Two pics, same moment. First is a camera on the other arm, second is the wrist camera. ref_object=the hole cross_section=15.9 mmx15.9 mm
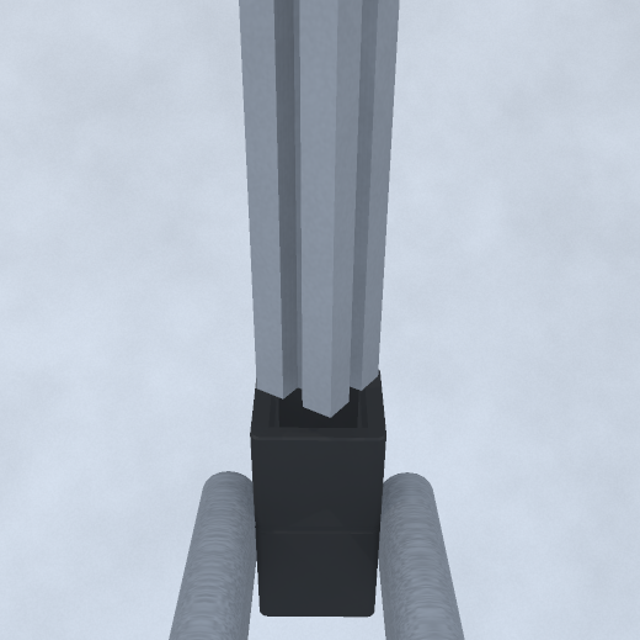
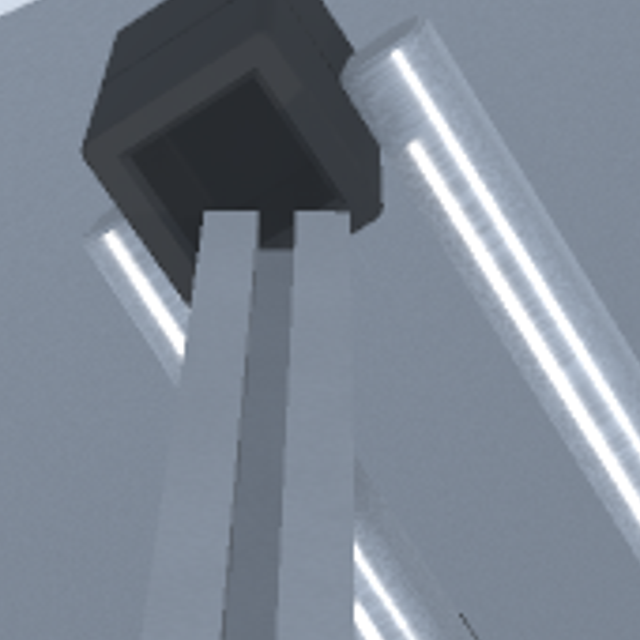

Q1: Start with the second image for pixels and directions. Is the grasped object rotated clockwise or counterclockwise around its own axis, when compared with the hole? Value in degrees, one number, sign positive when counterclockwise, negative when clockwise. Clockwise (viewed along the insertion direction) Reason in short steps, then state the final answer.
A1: Across its tip, its midline runs from (204, 278) to (348, 280)
Matched to the hole, that would run from (216, 316) to (337, 242)
So it's rolled about 34° clockwise
Final answer: -34
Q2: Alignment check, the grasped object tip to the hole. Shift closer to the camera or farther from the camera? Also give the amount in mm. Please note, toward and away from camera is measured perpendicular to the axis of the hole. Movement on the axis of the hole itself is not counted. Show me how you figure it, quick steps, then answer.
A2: The second image: tip at (276, 279), hole at (232, 180)
The first image: tip at (318, 382), hole at (318, 399)
Let g be the gap along the axis, d the offset away from the second image's camera, and s the offset to the right in the second image
s ≈ 5.6 mm
In the second image it looks 9.7 mm out along the axis: 0.3 g + 0.95 d - 0.03 s = 9.7
In the first image it looks 2.9 mm out along the axis: 0.82 g - 0.45 d - 0.35 s = 2.9
Solving: g = 9.9 mm, d = 7.3 mm
Final answer: 7.3 mm closer
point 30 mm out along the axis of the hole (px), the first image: (319, 249)
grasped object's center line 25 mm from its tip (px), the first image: (318, 245)
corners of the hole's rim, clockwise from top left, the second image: (129, 158), (253, 78), (335, 201), (211, 277)
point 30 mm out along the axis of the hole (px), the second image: (221, 274)
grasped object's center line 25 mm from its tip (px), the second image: (270, 367)
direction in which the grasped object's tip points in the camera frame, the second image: [0.04, -0.43, 0.90]
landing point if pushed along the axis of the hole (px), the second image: (278, 249)
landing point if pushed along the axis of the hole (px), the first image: (317, 428)
